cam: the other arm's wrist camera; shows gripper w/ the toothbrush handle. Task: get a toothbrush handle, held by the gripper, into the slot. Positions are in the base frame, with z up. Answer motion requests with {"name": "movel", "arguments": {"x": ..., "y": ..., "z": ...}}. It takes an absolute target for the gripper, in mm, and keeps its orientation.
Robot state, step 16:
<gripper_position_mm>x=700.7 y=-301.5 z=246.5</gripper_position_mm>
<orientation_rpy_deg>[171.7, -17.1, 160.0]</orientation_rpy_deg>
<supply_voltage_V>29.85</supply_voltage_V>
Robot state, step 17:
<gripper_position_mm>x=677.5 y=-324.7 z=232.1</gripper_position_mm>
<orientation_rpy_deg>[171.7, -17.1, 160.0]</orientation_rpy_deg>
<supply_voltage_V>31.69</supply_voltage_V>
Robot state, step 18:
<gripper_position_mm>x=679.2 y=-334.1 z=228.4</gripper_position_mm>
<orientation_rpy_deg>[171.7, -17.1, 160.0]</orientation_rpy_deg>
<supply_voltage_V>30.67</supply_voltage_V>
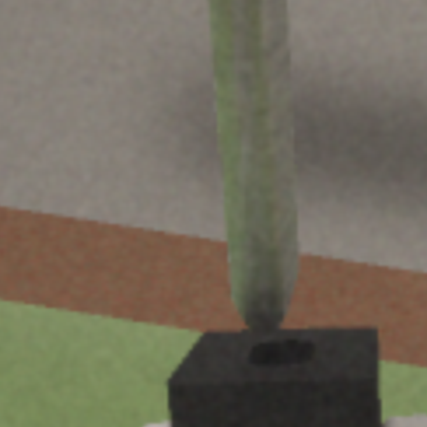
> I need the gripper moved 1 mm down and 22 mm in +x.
{"name": "movel", "arguments": {"x": 701.2, "y": -334.1, "z": 227.4}}
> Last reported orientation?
[171.7, -17.1, 160.0]
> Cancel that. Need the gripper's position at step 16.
x=700.7 y=-301.5 z=246.5
